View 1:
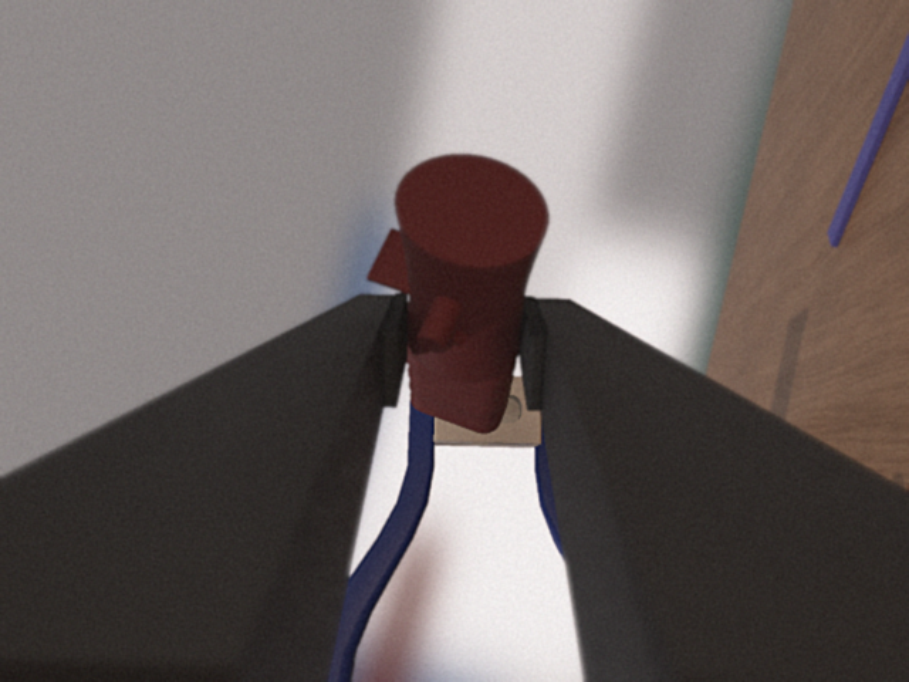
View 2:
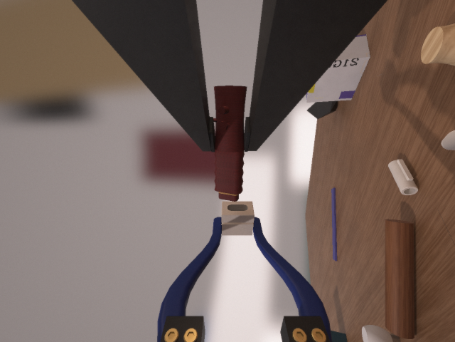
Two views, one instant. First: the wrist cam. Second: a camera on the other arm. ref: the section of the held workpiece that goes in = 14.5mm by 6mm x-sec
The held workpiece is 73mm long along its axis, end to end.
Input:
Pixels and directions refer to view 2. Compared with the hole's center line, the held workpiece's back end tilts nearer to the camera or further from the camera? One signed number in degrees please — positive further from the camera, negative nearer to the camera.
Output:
15

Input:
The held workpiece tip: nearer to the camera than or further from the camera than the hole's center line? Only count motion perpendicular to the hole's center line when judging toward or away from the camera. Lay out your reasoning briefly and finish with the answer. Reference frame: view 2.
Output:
Tip at (228, 198), hole at (237, 207)
Gap along the axis ≈ 10.0 mm
Pushed straight in, it lands at (228, 208)
Its miss has a component of 1.5 px nearer to the camera
Scale that way ≈ 0.96 px/mm
Offset = 1.5 / 0.96 = 1.6 mm
Answer: Nearer

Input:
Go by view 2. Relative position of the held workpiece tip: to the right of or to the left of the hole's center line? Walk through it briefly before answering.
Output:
Tip at (228, 198), hole at (237, 207)
Gap along the axis ≈ 10.0 mm
Pushed straight in, it lands at (228, 208)
Its miss has a component of 9.0 px to the left
Scale that way ≈ 1.36 px/mm
Offset = 9.0 / 1.36 = 6.6 mm
Answer: Left

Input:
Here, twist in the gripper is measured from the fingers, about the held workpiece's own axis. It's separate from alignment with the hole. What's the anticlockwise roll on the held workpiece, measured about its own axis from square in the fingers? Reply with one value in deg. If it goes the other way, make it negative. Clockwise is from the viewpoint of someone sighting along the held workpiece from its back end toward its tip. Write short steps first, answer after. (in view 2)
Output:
Across its tip, its midline runs from (219, 197) to (237, 200)
Square in the fingers, that would run from (218, 198) to (238, 198)
So it's rolled about 19° clockwise
Answer: -19

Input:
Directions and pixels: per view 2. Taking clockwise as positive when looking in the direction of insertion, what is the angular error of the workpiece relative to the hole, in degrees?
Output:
20°

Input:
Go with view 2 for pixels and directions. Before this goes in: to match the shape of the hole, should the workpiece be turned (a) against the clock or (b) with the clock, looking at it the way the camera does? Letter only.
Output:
a

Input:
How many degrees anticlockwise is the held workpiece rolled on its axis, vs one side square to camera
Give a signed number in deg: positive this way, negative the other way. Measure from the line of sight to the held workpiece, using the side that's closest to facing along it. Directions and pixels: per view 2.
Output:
-19
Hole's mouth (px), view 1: (488, 408)
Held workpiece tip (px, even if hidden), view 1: (458, 409)
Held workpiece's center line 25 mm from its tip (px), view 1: (461, 361)
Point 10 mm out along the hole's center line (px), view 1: (490, 403)
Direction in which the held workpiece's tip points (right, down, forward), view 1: [-0.02, 0.43, 0.90]
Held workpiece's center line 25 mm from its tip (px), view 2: (229, 164)
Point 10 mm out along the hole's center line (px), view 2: (237, 197)
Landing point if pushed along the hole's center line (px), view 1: (457, 413)

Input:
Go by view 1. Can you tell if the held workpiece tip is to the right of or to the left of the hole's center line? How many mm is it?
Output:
Left, 6.7 mm

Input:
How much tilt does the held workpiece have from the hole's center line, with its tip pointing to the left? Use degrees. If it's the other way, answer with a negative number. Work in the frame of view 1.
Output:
1

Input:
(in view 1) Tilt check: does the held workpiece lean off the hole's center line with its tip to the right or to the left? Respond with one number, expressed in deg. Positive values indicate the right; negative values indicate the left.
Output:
-1
